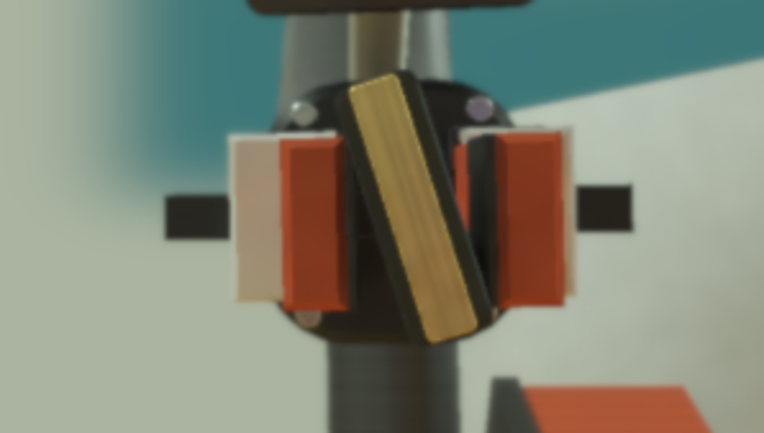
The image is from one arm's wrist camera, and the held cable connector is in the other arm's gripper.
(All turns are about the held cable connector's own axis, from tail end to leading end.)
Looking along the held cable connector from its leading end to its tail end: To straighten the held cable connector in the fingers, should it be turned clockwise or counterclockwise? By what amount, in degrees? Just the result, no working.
Clockwise, 16 deg

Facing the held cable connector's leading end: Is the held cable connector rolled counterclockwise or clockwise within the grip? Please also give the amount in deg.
Counterclockwise, 16 deg
